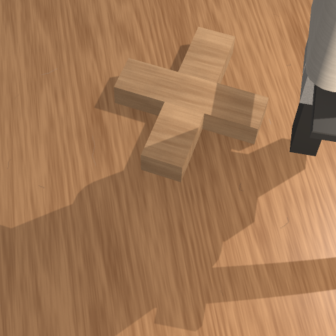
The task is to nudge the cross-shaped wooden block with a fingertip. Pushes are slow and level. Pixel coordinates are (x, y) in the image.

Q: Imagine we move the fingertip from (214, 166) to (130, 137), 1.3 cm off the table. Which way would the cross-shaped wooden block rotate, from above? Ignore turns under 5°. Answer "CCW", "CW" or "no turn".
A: CW
